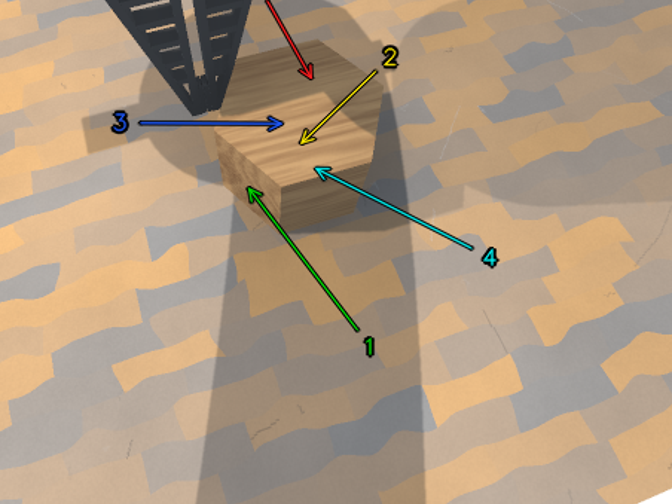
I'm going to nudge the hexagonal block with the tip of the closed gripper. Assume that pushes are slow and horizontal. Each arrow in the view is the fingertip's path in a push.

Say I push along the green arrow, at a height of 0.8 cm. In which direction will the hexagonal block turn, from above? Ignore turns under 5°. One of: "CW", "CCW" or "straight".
CW
